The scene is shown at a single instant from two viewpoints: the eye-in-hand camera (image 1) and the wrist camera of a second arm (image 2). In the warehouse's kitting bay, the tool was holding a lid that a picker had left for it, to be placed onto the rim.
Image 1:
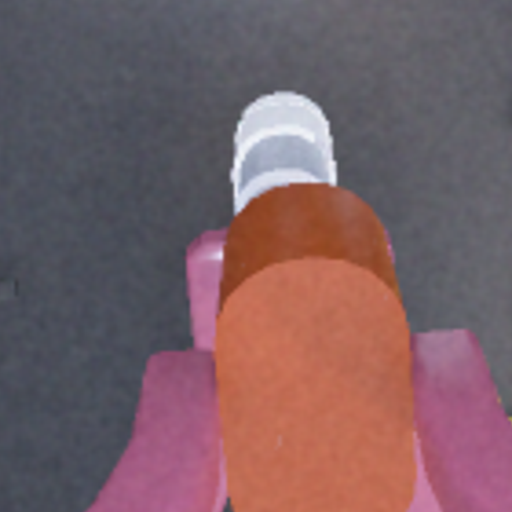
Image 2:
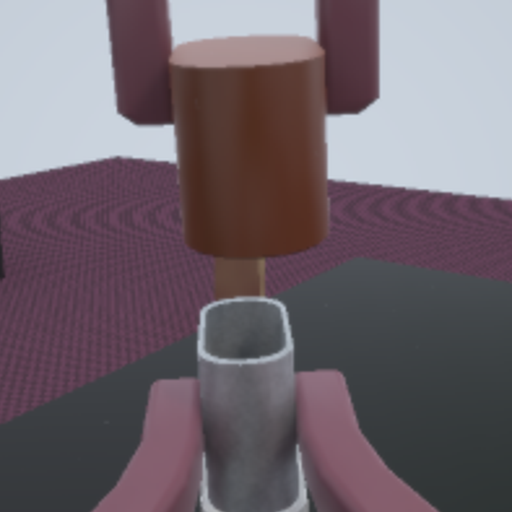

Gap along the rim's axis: 16.0 mm
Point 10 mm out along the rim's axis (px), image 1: (290,295)
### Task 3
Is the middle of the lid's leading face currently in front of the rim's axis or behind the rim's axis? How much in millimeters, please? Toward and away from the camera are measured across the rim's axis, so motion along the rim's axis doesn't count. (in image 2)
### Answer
In front, 0.3 mm
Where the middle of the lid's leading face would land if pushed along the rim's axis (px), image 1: (306,270)
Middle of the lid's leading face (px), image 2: (253,218)
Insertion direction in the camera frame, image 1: [-0.03, -0.19, 0.98]
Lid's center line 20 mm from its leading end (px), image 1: (315,398)
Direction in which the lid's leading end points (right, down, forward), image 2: [0.06, 0.95, 0.32]
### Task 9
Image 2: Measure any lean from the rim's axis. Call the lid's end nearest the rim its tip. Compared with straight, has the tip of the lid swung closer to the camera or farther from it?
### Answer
farther
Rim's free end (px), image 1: (289,269)
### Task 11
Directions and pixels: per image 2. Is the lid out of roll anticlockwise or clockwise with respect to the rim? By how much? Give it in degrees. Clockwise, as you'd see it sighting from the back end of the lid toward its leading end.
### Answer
0°
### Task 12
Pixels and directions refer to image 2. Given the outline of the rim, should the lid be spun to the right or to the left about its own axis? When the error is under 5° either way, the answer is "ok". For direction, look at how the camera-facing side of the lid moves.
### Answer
ok
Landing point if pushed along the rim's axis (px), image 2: (259,327)
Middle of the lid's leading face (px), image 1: (309,314)
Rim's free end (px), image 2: (244,327)
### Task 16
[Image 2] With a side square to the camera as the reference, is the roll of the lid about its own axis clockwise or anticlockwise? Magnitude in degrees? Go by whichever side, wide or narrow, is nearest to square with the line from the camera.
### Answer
Anticlockwise, 1°
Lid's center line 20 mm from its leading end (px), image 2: (246,72)
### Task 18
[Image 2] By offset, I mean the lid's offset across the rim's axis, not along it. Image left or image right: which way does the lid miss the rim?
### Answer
Image right
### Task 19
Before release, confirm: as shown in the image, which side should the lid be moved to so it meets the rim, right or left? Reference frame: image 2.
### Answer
Left
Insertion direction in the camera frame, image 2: [0.05, 0.97, 0.25]
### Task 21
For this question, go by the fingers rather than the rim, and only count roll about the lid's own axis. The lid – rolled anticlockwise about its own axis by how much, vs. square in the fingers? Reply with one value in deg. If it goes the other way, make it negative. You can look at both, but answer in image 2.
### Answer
0
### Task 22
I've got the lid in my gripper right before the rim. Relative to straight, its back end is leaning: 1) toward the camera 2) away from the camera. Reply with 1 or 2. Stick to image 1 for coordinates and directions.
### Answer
2
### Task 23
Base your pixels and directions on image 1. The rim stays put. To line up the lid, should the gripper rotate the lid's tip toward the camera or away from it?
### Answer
Rotate the tip 4° away from the camera.
